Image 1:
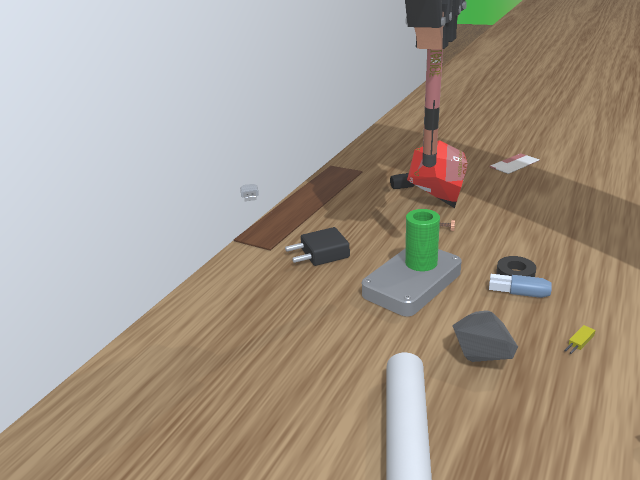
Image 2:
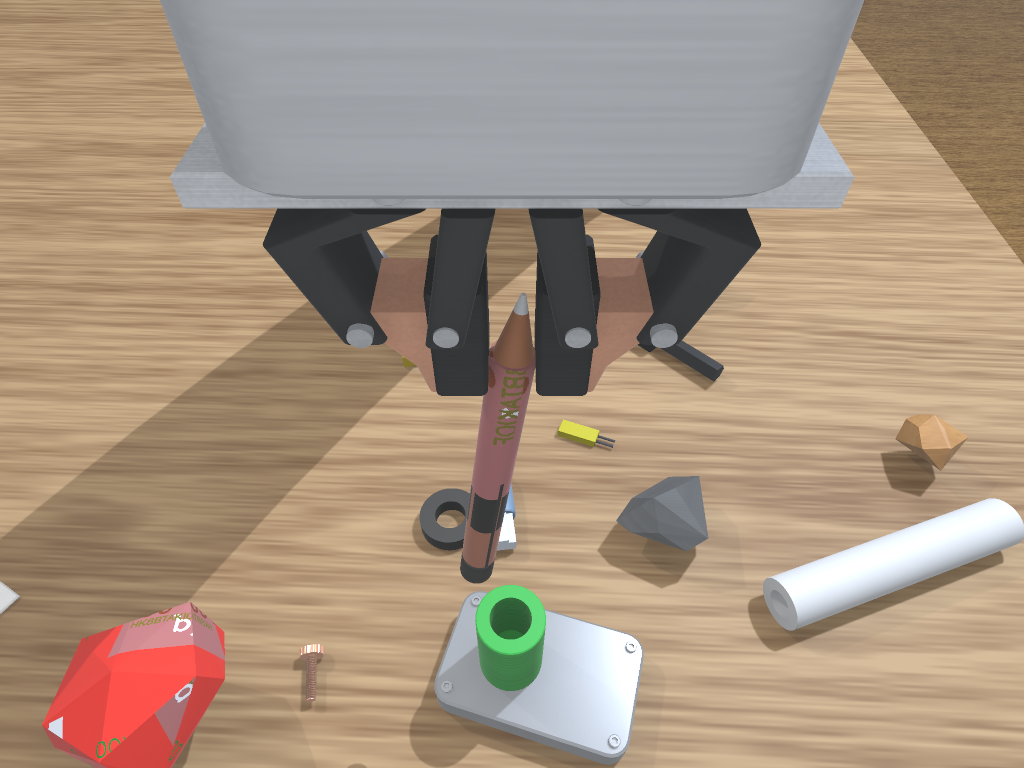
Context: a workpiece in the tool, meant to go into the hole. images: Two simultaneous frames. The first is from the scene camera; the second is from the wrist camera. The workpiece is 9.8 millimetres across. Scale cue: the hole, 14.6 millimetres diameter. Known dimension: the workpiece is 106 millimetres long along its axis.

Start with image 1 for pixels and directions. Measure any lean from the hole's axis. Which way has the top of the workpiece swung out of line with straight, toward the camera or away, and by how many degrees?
Toward the camera, 7°
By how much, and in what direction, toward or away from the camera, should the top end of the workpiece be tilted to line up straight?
7° away from the camera
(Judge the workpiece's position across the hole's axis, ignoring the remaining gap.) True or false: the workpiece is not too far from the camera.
False
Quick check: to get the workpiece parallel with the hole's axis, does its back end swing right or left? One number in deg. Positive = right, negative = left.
-1
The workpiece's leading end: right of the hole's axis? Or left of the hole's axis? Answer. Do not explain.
right
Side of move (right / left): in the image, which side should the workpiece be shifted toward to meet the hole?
Left
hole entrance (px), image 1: [422, 216]
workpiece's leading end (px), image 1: [429, 164]
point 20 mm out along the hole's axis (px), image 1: [423, 191]
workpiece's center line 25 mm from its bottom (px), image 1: [430, 132]
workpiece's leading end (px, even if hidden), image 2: [476, 569]
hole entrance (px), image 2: [510, 618]
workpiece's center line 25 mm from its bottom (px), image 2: [483, 526]
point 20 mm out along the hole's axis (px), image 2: [510, 594]
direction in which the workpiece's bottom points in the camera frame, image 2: [-0.12, 0.69, 0.72]
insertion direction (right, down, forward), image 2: [0.00, 0.66, 0.75]
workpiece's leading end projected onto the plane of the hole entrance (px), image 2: [480, 617]
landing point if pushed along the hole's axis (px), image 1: [427, 210]
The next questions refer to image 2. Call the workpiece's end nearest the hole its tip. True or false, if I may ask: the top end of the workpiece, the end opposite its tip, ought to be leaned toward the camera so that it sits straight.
True
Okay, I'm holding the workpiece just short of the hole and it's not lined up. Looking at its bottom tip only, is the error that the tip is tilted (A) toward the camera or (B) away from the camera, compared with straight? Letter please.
A
